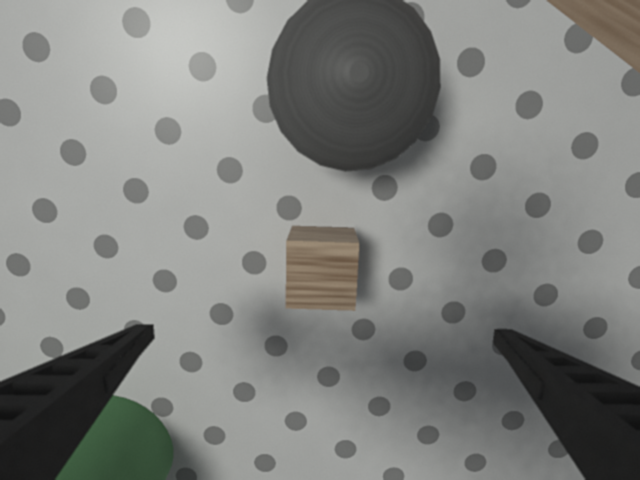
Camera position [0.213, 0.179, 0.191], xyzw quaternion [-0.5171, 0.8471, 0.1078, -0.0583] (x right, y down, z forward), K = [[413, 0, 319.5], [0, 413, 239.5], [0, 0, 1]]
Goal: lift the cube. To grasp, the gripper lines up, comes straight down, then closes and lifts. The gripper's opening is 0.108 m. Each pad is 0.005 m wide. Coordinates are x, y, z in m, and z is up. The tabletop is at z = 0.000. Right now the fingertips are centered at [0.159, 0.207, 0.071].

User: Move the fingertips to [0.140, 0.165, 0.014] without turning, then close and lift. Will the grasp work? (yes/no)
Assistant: no
